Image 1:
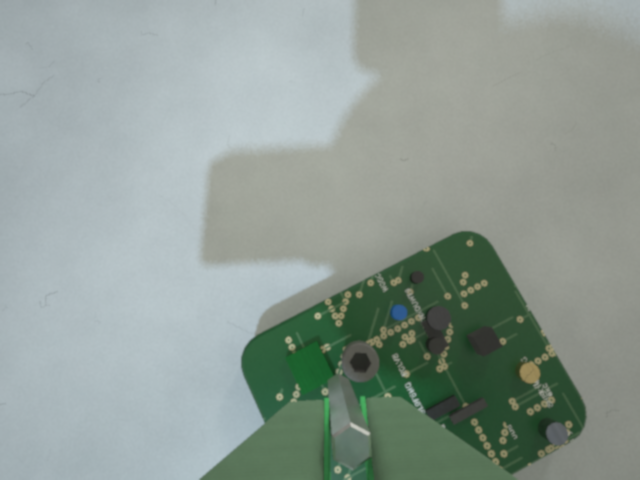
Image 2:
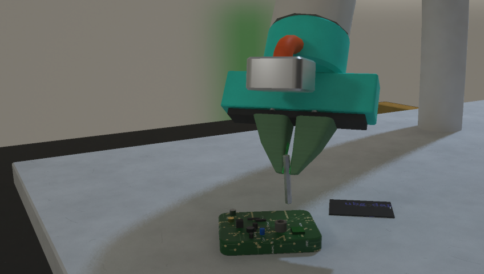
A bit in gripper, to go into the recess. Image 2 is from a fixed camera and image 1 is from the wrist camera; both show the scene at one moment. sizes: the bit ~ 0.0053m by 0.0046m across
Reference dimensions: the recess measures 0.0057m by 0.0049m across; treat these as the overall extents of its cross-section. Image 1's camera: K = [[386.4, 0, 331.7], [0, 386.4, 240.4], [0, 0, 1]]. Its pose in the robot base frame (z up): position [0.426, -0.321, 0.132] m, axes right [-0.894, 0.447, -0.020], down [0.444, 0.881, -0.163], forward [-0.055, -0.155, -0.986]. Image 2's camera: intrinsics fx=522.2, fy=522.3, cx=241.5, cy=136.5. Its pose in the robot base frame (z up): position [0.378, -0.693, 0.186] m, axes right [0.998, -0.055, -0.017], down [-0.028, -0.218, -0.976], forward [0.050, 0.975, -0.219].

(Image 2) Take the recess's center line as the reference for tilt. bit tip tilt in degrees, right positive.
3
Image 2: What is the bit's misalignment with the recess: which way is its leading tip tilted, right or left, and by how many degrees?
Right, 3 degrees
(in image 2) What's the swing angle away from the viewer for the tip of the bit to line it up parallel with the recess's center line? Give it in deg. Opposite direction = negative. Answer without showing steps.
0
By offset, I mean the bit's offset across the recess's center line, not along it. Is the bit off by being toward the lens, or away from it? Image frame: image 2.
Away from the lens, 0.7 mm.
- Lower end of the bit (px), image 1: [338, 385]
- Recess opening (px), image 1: [360, 362]
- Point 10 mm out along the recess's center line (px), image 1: [362, 369]
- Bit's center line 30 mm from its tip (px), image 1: [347, 425]
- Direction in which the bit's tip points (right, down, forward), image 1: [-0.02, 0.19, 0.98]
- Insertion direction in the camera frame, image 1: [0.02, 0.16, 0.99]
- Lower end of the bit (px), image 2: [288, 203]
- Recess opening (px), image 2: [280, 221]
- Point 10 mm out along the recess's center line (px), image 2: [280, 209]
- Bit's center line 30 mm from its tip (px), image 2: [286, 166]
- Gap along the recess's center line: 15.3 mm
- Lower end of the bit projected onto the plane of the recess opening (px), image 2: [288, 221]
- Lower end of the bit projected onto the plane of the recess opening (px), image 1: [338, 373]
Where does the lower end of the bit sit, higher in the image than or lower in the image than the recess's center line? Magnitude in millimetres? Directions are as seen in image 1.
Lower, 2.7 mm
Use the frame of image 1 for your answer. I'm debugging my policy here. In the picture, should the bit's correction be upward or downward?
Upward
